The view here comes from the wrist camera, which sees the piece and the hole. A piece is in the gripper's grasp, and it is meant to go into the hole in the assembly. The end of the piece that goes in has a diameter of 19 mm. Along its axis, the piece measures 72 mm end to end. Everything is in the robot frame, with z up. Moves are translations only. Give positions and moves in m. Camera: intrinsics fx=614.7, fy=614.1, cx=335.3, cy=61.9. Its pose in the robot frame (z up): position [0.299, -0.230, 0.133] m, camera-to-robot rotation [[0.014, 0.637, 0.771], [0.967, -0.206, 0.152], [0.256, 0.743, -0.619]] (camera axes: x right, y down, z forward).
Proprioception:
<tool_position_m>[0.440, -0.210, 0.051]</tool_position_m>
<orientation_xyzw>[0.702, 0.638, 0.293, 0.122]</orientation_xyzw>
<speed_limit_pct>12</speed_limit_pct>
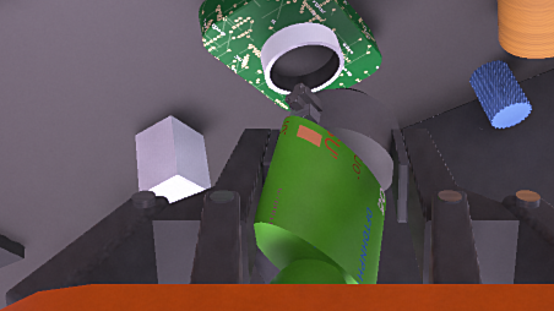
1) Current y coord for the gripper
-0.210

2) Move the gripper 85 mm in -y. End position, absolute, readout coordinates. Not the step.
[0.440, -0.295, 0.051]
